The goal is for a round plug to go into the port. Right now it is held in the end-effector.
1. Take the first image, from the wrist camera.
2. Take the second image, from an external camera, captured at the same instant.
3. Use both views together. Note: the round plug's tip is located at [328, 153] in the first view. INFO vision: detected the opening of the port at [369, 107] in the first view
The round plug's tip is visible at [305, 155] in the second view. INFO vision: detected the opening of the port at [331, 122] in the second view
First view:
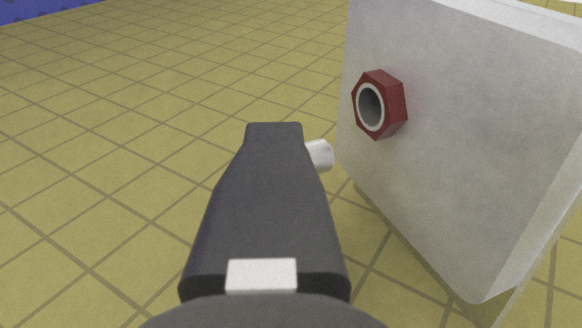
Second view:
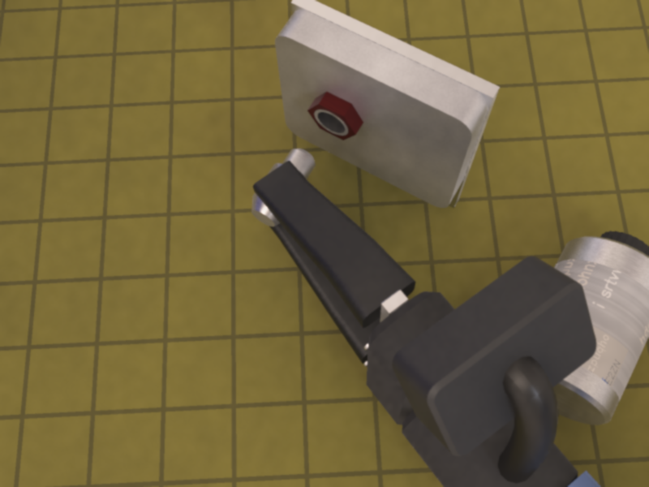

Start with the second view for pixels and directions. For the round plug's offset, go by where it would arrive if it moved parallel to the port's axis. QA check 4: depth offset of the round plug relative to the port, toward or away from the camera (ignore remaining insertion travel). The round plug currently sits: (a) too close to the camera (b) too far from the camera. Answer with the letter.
b
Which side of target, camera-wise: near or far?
Far.
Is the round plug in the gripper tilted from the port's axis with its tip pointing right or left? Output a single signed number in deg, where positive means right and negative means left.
0
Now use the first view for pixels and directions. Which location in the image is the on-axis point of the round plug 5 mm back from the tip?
[318, 156]
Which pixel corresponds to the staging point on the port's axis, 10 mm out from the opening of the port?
[347, 112]
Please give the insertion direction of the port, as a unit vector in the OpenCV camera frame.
[0.91, -0.24, 0.33]
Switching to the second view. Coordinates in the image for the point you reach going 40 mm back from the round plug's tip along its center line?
[263, 217]
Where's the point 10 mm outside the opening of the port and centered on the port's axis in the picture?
[320, 138]
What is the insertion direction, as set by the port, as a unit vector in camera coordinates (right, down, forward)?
[0.50, -0.81, 0.30]
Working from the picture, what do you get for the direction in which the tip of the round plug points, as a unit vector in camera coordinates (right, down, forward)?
[0.51, -0.81, 0.30]
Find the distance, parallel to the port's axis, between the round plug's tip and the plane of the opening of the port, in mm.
10.4 mm
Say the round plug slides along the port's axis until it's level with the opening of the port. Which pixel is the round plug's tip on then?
[315, 139]
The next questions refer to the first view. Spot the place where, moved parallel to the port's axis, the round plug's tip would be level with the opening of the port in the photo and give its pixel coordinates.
[349, 148]
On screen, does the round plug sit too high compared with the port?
No
